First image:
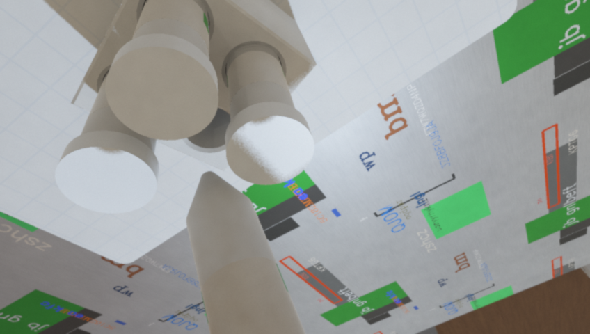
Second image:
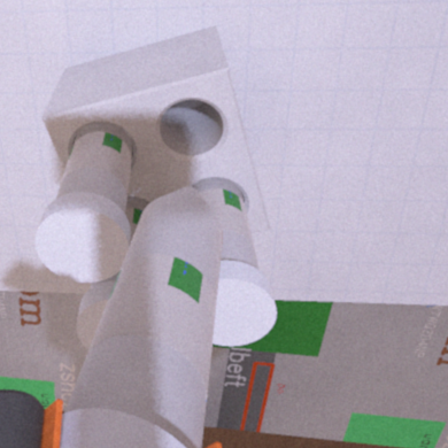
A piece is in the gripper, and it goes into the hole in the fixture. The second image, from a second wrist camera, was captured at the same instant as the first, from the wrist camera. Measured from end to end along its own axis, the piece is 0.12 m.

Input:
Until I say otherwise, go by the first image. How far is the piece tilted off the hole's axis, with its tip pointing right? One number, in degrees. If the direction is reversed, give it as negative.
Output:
-11
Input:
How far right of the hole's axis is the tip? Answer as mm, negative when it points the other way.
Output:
-0.8
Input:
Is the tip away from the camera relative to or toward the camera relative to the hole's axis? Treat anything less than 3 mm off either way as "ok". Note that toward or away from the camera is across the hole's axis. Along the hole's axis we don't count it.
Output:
toward
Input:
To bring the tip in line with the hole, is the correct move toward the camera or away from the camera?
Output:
away
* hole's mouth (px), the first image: (209, 130)
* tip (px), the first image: (208, 177)
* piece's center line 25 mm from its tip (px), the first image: (220, 214)
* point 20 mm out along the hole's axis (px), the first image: (209, 152)
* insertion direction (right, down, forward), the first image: [-0.18, -0.66, 0.73]
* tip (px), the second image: (189, 194)
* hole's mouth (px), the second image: (191, 130)
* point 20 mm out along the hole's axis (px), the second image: (193, 152)
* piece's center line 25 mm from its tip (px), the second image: (180, 230)
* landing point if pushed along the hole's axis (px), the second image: (185, 138)
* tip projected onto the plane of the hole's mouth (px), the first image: (208, 123)
